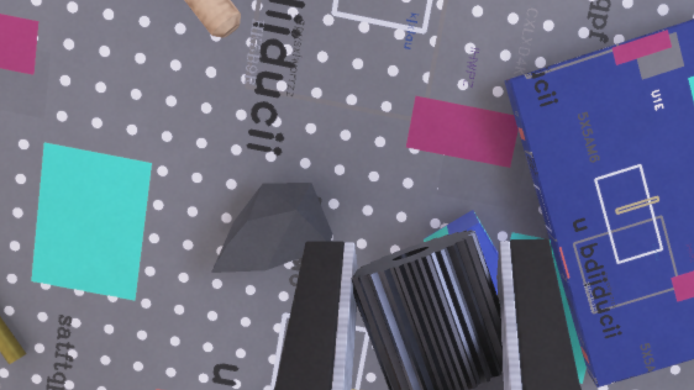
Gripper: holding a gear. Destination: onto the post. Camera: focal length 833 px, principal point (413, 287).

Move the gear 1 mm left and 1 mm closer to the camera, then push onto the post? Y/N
No. Tilt the gear's tail end 18° right, pivoting on its leading end. Then make that move, and guide it straight on.
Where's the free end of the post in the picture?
(231, 31)
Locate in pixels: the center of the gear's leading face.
(410, 253)
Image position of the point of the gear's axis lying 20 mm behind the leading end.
(448, 357)
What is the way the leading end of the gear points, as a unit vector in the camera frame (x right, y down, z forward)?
[-0.34, -0.93, -0.15]
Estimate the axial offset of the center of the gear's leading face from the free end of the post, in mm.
48 mm
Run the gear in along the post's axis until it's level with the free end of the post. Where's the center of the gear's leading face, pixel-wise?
(236, 27)
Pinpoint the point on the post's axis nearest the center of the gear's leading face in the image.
(405, 257)
